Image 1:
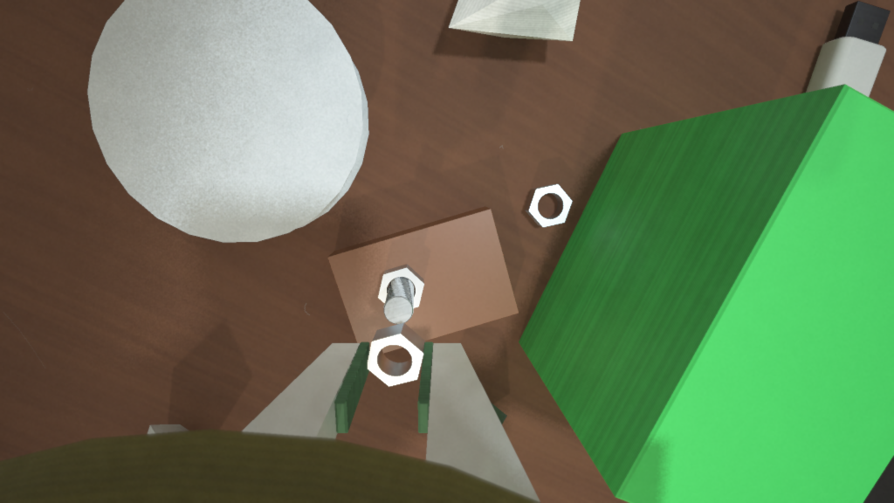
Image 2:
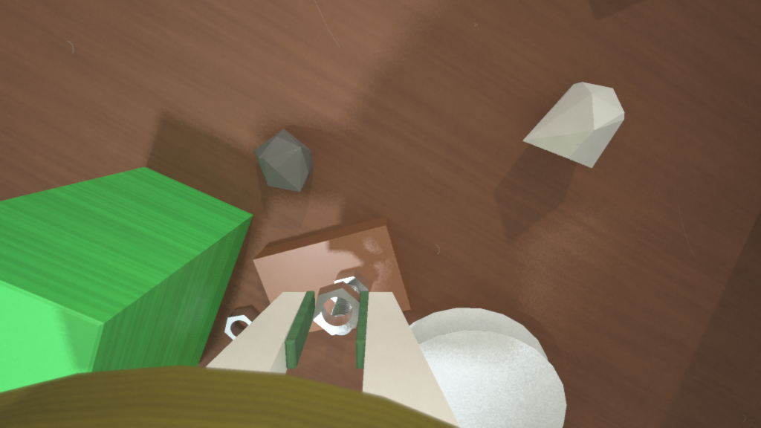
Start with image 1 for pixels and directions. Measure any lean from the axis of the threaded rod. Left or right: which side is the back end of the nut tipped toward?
Left
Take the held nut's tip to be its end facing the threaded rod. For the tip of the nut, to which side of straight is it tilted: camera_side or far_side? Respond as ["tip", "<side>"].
["tip", "camera_side"]
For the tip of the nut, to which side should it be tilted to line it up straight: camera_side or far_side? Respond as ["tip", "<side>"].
["tip", "far_side"]
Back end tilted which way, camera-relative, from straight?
Away from the camera.
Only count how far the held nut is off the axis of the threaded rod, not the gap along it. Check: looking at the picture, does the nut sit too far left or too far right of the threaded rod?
Too far right
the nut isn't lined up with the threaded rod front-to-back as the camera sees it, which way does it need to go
forward, toward the camera
